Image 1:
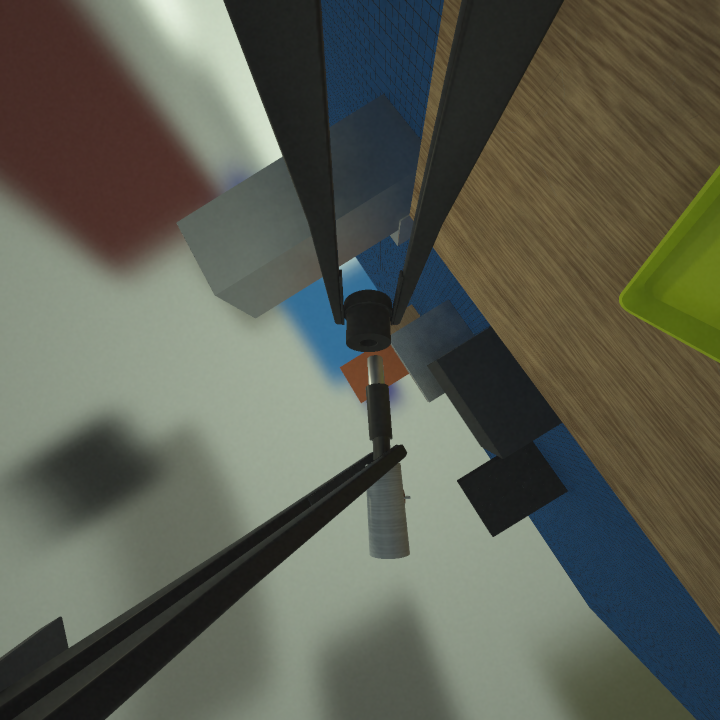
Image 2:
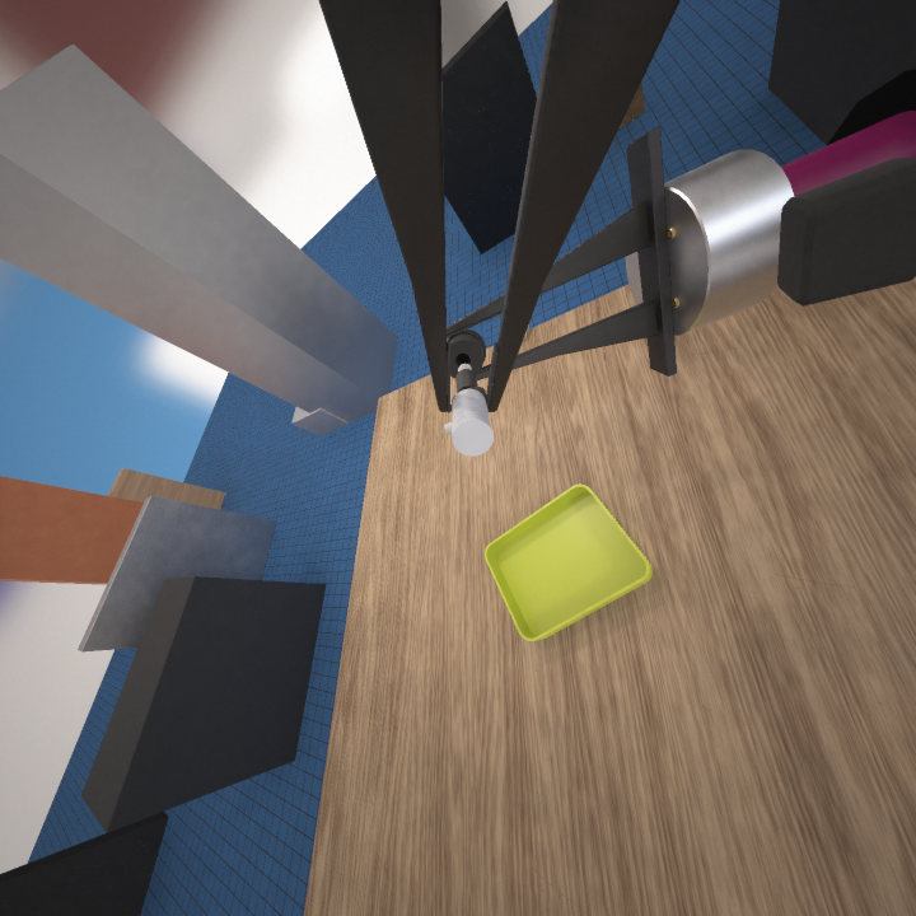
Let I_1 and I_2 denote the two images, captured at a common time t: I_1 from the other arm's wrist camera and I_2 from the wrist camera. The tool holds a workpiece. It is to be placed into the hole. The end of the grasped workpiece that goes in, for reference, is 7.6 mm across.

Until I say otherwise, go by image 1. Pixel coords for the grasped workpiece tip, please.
[374, 358]
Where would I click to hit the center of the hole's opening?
[368, 343]
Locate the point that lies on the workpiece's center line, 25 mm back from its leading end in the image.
[378, 408]
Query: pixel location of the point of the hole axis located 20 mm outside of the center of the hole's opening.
[369, 381]
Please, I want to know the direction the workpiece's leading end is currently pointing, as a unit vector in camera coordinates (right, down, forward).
[-0.04, -0.89, 0.46]
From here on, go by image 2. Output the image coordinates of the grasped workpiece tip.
[465, 370]
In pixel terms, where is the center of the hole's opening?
[463, 361]
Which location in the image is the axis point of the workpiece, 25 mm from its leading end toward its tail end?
[466, 385]
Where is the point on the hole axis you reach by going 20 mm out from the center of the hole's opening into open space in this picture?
[460, 372]
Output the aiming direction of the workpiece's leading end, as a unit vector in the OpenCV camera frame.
[-0.01, -0.52, 0.85]
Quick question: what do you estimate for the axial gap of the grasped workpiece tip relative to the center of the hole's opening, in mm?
8.4
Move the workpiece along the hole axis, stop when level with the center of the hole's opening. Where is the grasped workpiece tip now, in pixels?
[466, 365]
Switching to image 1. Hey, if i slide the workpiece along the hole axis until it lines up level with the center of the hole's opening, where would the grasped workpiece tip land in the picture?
[374, 343]
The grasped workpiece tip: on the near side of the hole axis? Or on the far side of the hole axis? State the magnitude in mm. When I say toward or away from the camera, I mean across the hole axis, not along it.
0.4 mm to the near side
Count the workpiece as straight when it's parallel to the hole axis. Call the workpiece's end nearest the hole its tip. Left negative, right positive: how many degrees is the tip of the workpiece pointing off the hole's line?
-2°
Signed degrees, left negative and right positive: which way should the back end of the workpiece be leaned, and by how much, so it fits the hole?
-2°
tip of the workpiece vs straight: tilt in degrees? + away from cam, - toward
+5°
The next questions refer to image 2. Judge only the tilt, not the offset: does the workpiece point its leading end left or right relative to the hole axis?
Left
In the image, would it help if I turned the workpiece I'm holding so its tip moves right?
Yes
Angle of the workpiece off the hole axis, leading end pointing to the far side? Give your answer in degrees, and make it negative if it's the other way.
+1
